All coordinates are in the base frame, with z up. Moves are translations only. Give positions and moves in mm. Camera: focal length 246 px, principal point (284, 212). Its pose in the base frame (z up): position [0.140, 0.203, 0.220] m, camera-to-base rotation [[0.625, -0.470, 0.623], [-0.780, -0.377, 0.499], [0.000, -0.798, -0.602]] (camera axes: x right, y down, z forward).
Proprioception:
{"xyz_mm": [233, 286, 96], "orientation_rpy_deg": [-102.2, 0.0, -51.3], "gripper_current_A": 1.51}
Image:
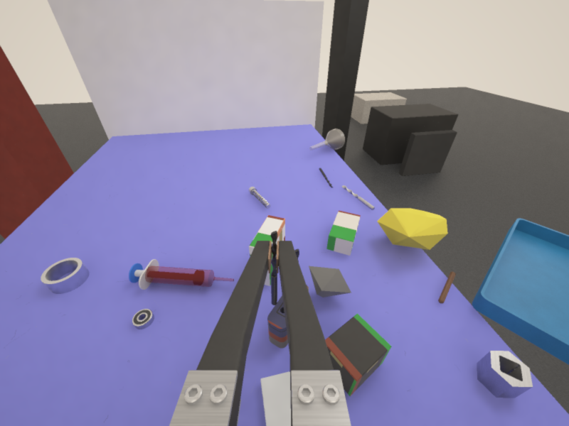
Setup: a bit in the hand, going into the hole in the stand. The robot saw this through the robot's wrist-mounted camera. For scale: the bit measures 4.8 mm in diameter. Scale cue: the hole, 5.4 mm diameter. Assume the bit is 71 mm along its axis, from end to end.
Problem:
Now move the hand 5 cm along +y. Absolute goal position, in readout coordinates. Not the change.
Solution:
[233, 336, 96]
